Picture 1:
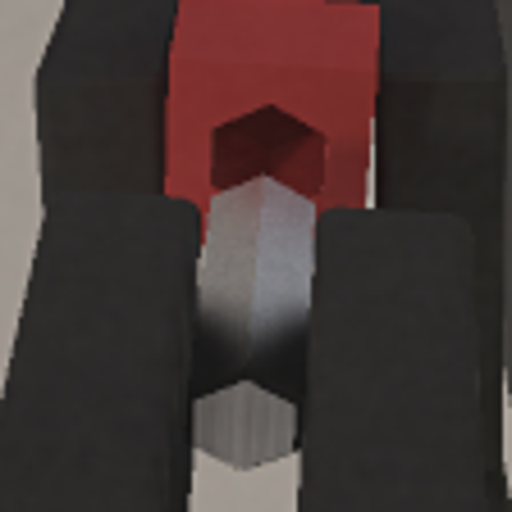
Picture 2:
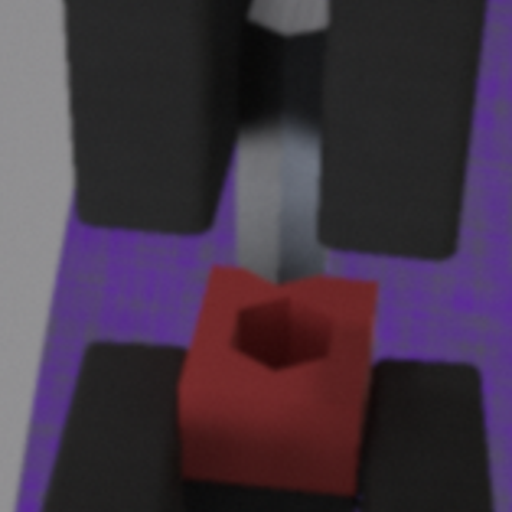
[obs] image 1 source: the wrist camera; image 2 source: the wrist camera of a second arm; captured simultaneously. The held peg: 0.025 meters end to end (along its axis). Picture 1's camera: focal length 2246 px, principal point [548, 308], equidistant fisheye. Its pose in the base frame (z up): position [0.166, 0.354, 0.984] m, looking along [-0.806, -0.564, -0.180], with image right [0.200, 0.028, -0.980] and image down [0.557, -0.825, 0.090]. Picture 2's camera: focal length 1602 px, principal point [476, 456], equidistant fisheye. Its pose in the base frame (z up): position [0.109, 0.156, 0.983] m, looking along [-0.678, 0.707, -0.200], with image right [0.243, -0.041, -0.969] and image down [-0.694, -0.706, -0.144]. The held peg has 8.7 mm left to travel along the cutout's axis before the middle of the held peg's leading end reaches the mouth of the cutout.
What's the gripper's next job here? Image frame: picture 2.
It's lined up and straight, so guide it straight in.
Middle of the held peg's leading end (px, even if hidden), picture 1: [262, 221]
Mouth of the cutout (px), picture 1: [267, 160]
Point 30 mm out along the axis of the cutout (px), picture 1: [247, 395]
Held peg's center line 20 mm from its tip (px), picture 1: [248, 383]
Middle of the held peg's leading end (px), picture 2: [284, 257]
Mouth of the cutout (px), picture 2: [282, 332]
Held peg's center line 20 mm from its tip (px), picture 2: [291, 60]
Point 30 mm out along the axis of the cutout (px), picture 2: [292, 46]
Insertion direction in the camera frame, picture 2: [-0.10, 0.69, 0.71]
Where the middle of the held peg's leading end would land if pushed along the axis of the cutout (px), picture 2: [282, 332]
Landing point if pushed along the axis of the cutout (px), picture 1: [267, 160]
